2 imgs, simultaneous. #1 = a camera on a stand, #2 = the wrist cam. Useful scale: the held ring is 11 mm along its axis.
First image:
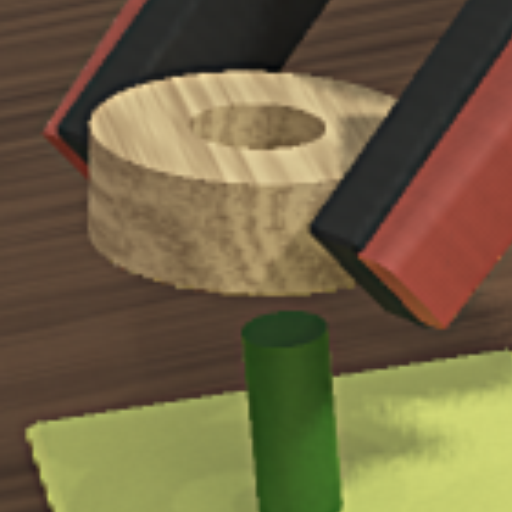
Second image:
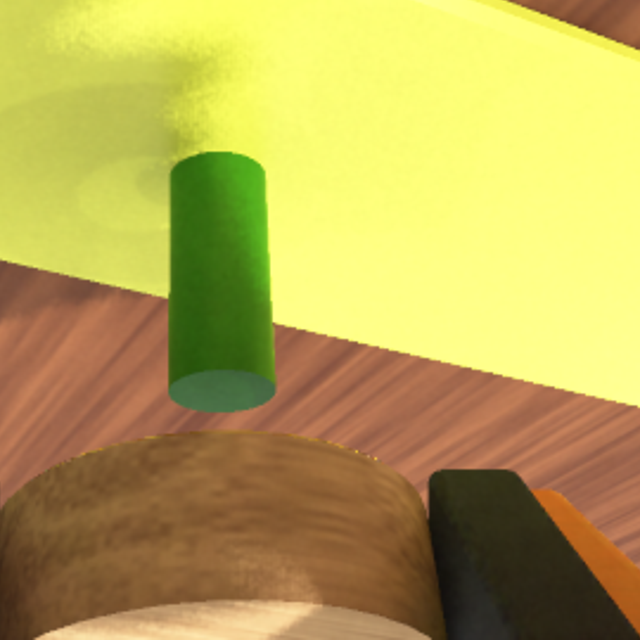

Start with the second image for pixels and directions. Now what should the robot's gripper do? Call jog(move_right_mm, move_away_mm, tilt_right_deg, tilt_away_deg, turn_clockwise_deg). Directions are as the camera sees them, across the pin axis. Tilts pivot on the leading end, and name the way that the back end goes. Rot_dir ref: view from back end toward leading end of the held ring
jog(1.1, -1.6, -2, 7, 0)
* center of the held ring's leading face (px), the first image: [254, 235]
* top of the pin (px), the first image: [284, 329]
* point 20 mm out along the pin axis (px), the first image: [266, 128]
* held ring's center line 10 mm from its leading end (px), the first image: [257, 132]
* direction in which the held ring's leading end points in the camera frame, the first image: [0.01, 0.93, 0.37]
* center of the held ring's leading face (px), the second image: [210, 533]
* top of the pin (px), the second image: [222, 392]
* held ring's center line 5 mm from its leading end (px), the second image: [213, 605]
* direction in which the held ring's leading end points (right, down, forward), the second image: [-0.04, -0.72, 0.69]
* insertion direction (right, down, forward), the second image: [-0.02, -0.80, 0.60]
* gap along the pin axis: 9.7 mm
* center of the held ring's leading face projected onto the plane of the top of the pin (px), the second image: [208, 401]
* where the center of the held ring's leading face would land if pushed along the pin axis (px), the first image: [263, 331]
